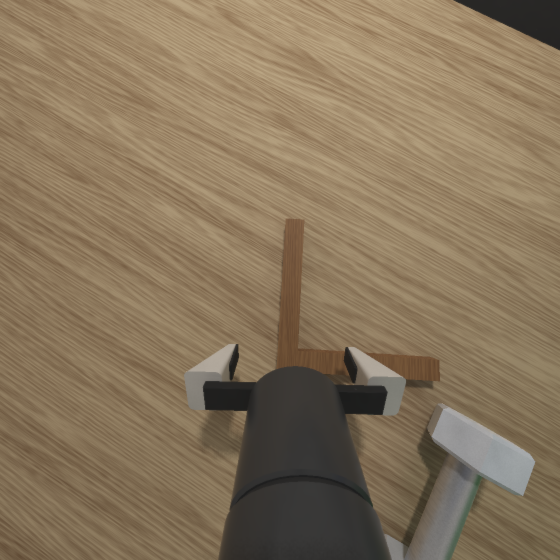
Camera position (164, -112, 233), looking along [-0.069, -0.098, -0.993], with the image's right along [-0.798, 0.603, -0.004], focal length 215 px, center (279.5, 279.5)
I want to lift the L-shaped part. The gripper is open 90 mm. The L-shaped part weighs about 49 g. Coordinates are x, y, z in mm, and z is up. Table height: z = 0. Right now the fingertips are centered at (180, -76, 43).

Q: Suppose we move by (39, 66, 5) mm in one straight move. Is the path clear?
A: Yes

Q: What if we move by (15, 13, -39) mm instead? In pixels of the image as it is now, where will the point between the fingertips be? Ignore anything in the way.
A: (286, 363)

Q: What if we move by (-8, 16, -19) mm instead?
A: (307, 356)
